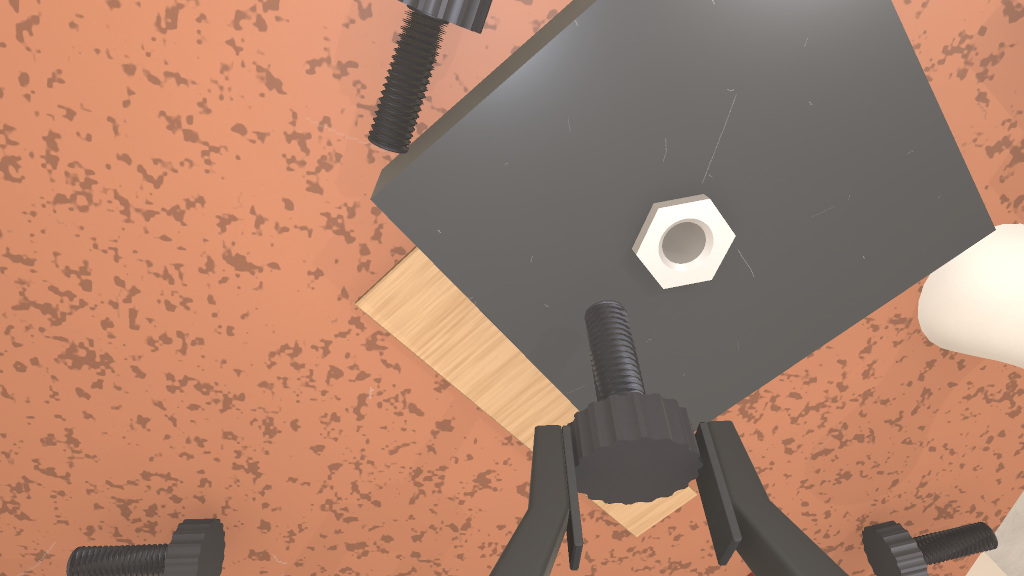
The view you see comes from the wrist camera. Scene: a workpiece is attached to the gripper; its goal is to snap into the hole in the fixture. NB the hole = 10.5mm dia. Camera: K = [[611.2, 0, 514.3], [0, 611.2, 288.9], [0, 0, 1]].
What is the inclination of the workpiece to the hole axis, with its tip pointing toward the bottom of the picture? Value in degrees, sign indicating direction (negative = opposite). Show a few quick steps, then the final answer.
Tip at (605, 314)
30 mm back along its center line: (626, 426)
If it were straight, that would be at (642, 389)
The difference has a component of 41.4 px toward the bottom of the picture
At about 4.35 px/mm, that's 41.4 / 4.35 = 9.5 mm
Its back end leans asin(9.5 / 30) = 18° that way, so its tip points toward the top of the picture
Answer: -18

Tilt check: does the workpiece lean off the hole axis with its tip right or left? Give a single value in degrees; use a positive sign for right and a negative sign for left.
3

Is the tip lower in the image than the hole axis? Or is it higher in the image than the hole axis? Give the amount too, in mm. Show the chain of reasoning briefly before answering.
Tip at (605, 314), hole at (686, 245)
Gap along the axis ≈ 7.1 mm
Pushed straight in, it lands at (598, 300)
Its miss has a component of 52.2 px toward the bottom of the picture
Scale that way ≈ 3.89 px/mm
Offset = 52.2 / 3.89 = 13.4 mm
Answer: 13.4 mm lower
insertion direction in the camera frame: [-0.10, -0.43, 0.90]
